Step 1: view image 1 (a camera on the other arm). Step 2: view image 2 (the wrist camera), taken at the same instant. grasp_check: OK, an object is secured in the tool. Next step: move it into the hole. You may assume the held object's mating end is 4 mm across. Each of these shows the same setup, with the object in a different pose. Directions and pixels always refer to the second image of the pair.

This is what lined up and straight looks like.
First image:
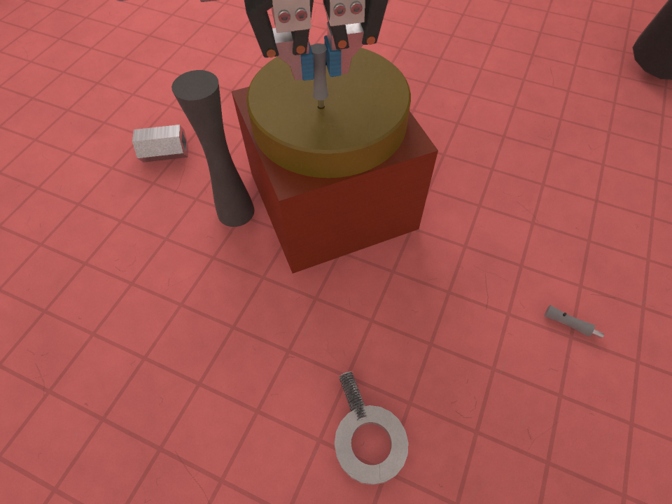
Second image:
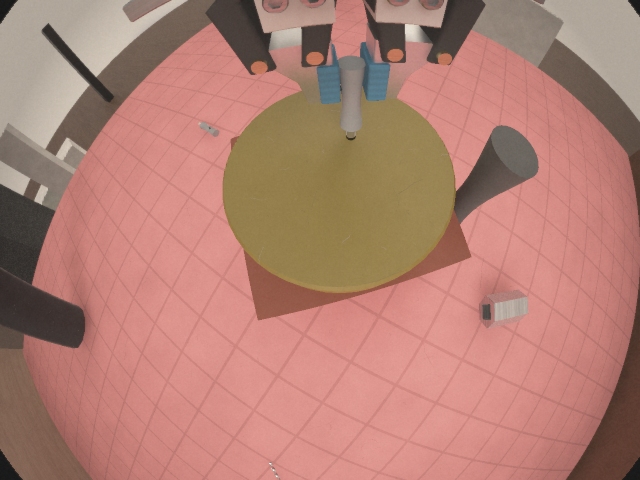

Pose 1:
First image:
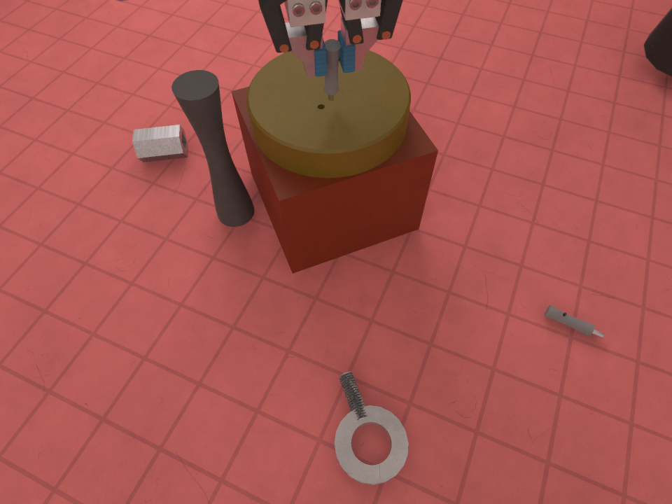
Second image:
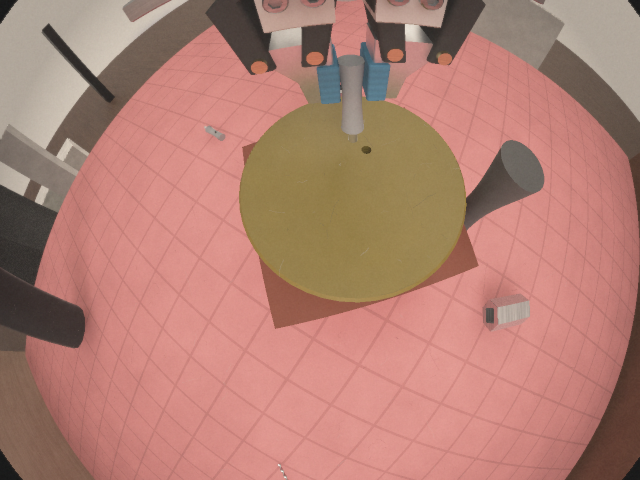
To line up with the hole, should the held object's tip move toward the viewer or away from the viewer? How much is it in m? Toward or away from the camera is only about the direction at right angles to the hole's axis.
Toward, 0.0001 m

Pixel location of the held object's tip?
x=352, y=139

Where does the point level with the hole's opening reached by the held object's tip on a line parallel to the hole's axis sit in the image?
x=352, y=148

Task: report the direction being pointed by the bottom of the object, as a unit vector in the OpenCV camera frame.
[0.11, 0.37, 0.92]

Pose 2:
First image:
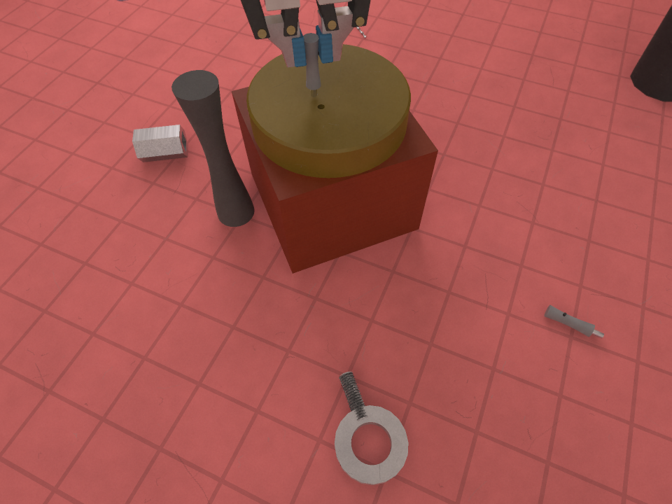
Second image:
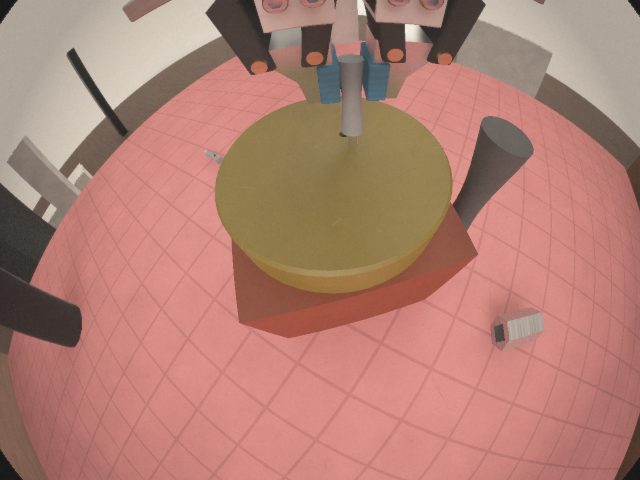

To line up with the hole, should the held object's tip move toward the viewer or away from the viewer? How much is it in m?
Away, 0.0088 m

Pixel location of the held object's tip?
x=352, y=143

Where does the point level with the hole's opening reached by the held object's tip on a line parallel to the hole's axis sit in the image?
x=352, y=146

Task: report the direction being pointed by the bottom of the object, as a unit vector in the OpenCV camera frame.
[0.10, 0.46, 0.88]

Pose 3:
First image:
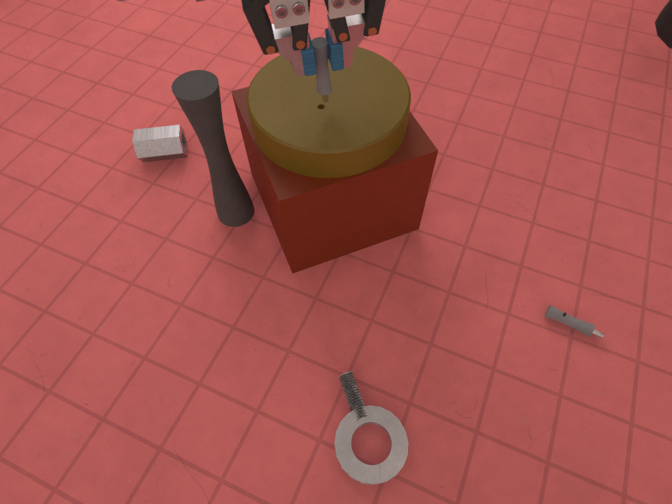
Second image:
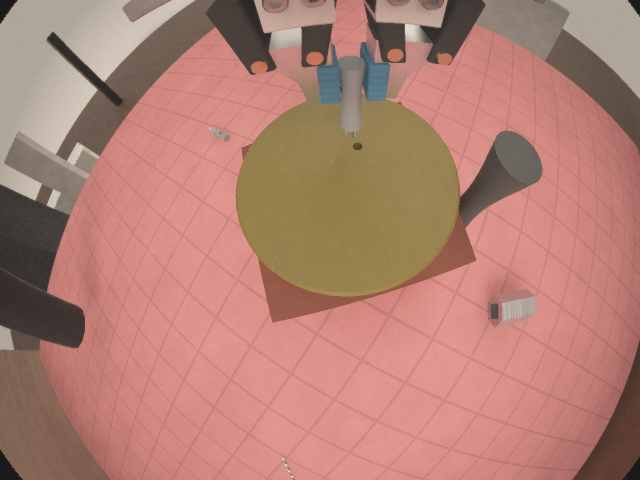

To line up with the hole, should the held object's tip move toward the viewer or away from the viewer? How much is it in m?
Toward, 0.0018 m

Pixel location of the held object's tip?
x=350, y=134

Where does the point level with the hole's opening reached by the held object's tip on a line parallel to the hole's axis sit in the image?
x=351, y=143

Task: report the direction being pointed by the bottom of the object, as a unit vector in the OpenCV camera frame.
[0.09, 0.26, 0.96]

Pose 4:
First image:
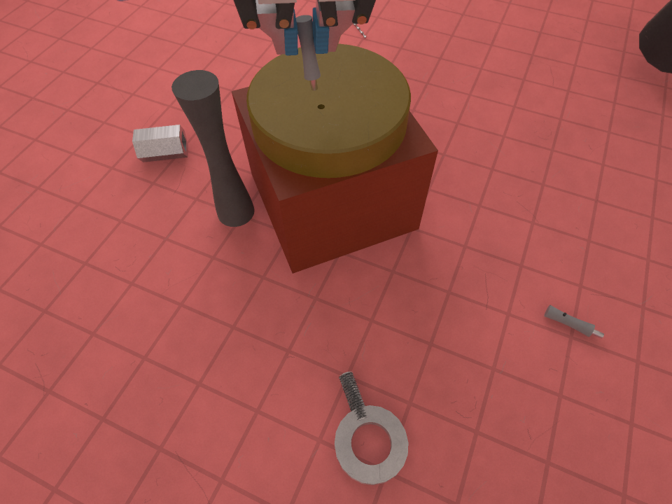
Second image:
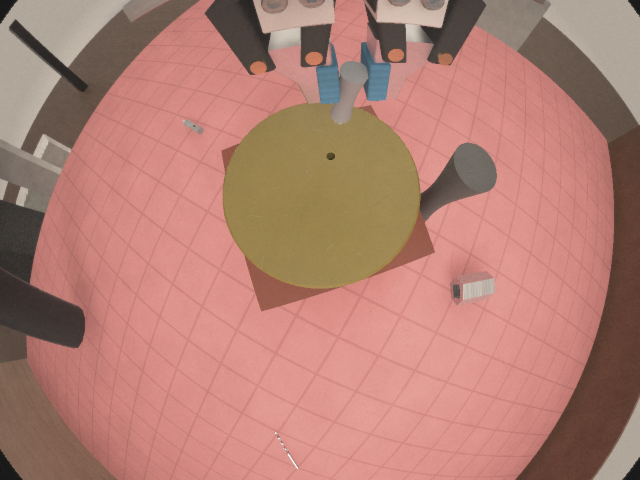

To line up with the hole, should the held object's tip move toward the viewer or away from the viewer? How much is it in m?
Toward, 0.0083 m

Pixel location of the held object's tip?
x=338, y=120

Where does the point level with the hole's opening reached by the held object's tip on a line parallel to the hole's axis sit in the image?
x=337, y=142

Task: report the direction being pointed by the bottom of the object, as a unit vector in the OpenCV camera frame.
[-0.07, -0.04, 1.00]

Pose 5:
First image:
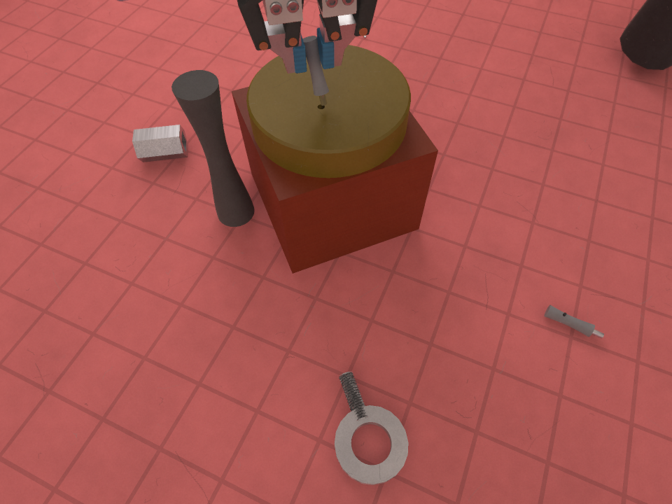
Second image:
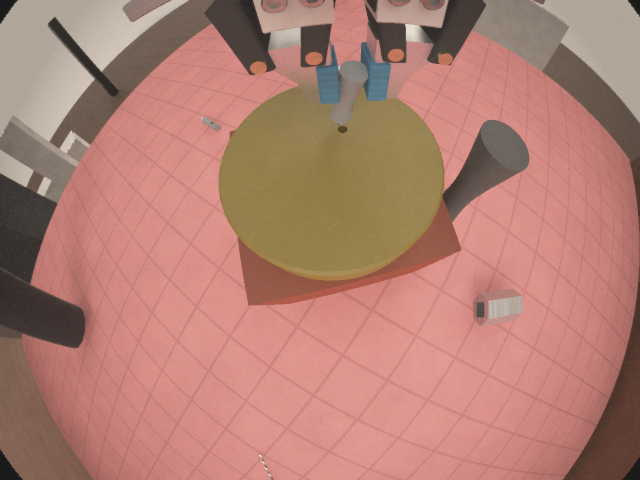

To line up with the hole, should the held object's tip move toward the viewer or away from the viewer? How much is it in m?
Toward, 0.0018 m

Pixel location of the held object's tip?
x=338, y=121

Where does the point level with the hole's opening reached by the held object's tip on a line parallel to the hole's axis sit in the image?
x=338, y=126

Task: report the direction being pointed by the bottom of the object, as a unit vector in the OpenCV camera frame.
[-0.07, -0.03, 1.00]
